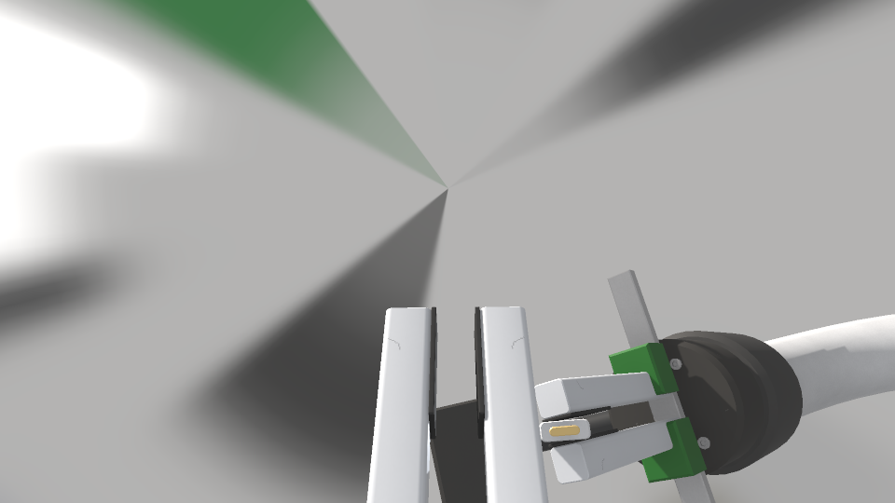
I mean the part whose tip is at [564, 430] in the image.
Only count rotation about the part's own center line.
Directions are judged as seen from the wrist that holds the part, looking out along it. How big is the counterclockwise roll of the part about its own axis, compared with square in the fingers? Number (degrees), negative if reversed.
8
